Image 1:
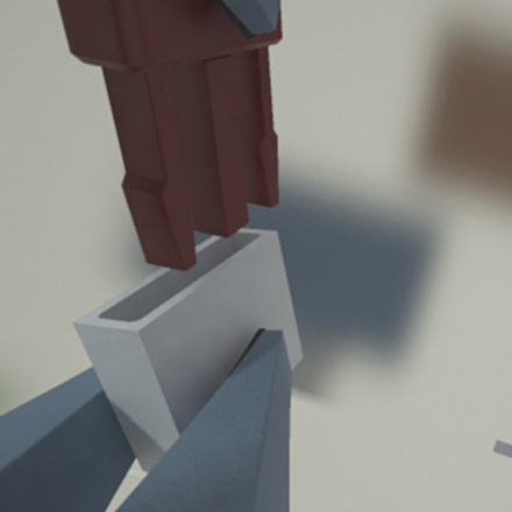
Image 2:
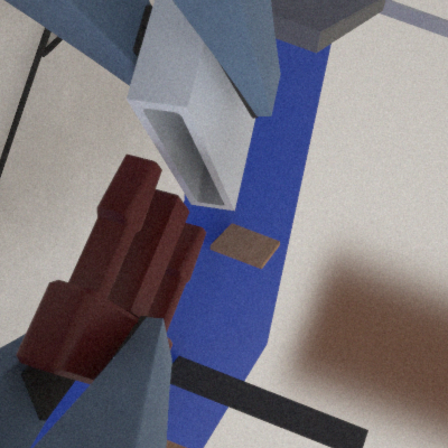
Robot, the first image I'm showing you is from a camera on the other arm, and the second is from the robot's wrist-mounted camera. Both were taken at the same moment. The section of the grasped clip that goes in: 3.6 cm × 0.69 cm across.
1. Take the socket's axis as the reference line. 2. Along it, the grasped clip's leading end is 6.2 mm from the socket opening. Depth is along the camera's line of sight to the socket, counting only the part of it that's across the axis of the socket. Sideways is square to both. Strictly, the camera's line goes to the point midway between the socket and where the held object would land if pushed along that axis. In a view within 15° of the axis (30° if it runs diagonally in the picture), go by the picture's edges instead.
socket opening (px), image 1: [190, 269]
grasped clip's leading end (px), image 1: [221, 228]
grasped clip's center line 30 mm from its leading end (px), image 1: [195, 38]
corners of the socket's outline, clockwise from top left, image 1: [93, 317], [230, 231], [263, 234], [135, 323]
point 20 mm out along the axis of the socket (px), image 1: [154, 154]
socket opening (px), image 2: [189, 164]
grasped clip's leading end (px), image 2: [171, 198]
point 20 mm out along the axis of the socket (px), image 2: [168, 249]
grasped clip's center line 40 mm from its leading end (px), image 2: [100, 365]
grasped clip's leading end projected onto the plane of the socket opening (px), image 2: [177, 174]
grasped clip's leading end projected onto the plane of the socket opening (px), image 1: [229, 260]

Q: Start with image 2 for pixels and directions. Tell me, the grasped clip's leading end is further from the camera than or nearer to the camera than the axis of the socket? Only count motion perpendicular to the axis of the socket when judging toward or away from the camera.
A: further

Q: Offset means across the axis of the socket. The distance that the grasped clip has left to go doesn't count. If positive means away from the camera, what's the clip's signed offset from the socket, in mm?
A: +6.5 mm

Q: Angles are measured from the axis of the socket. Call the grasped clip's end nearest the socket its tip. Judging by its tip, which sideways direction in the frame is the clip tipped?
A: Right

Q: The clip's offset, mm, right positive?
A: -2.0 mm

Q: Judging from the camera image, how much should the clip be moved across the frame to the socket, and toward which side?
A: 2.0 mm toward the right

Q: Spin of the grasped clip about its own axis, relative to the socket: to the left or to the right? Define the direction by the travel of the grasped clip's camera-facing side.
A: left

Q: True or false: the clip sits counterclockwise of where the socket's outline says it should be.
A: True.

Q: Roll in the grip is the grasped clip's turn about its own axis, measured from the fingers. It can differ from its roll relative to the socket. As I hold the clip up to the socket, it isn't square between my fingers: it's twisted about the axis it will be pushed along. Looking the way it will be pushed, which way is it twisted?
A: Counterclockwise
